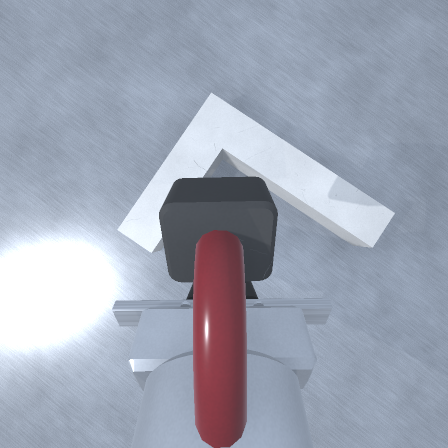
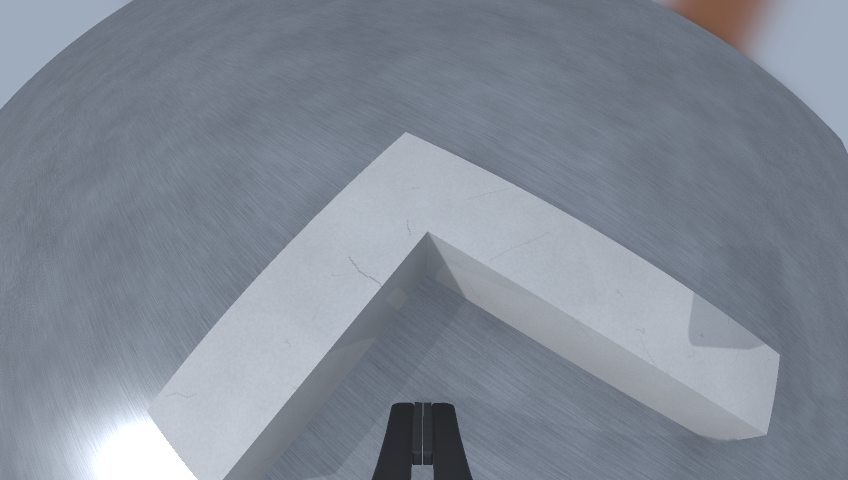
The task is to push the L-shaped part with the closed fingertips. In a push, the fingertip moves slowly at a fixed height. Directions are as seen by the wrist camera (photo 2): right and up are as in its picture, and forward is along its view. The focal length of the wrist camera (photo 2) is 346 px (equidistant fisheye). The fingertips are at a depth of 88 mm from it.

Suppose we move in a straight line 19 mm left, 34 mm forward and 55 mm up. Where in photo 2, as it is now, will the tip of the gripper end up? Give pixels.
(370, 215)

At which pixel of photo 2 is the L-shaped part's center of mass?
(488, 318)

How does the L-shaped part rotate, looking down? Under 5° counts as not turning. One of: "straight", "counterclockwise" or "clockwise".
clockwise

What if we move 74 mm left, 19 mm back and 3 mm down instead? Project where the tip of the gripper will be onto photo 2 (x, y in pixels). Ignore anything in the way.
(162, 413)
